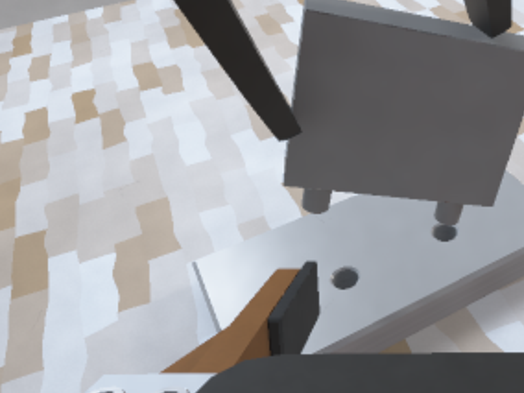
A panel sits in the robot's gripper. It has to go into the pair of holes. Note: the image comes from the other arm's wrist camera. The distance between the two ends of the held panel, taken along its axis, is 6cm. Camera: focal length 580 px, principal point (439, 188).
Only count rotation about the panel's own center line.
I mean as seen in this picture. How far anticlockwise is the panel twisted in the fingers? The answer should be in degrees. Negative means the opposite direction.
-13
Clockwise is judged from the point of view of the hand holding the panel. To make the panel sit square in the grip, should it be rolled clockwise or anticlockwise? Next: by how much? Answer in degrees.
13° anticlockwise
